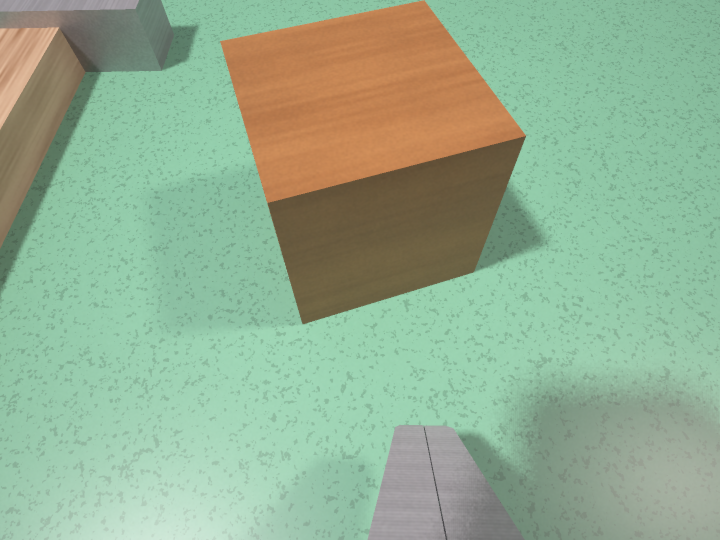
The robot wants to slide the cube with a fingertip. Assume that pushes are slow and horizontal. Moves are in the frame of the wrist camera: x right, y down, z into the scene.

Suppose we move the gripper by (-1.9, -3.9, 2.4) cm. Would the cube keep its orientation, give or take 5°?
No

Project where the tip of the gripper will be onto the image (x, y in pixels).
(329, 233)

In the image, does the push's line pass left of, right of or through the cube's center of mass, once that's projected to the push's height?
Left of it

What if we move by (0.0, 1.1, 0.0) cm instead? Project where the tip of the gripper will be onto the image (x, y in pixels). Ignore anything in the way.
(422, 490)
